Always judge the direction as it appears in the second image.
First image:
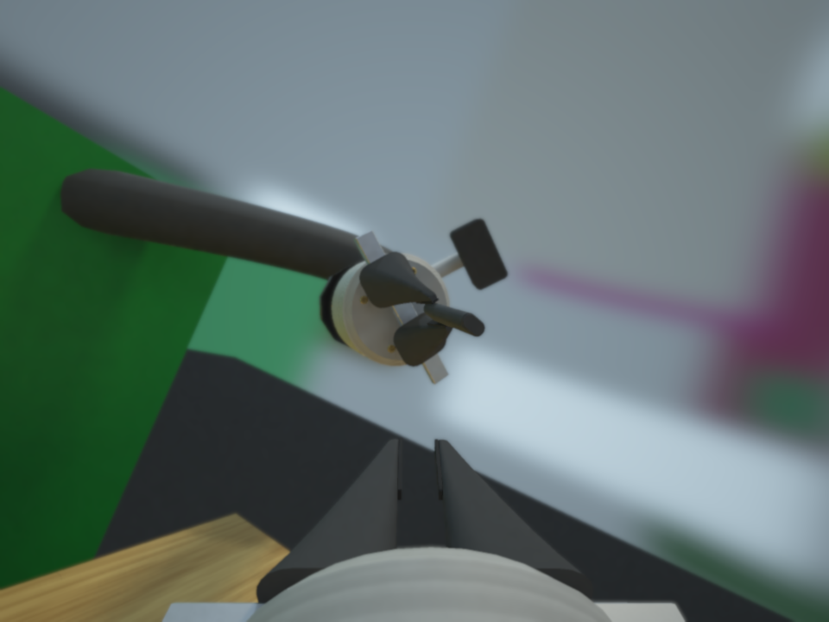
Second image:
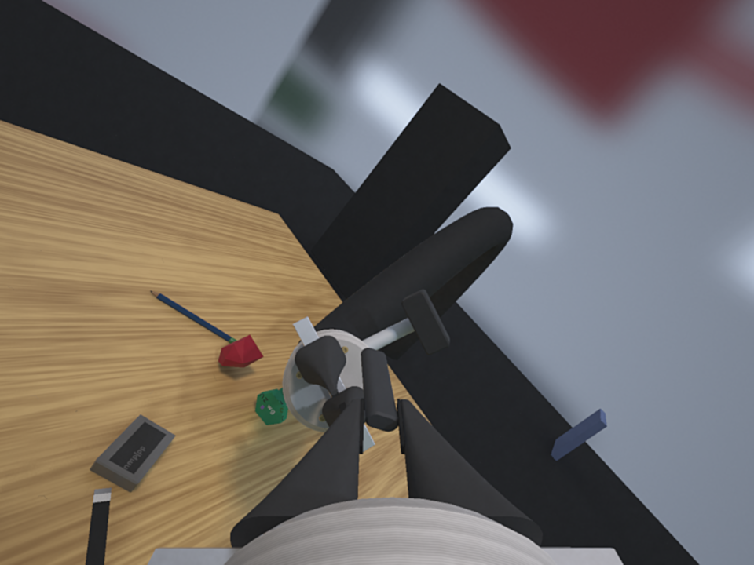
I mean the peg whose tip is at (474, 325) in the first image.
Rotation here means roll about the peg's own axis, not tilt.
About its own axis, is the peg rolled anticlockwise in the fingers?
no
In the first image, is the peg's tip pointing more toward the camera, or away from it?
toward
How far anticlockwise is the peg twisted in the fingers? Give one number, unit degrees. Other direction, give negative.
-24
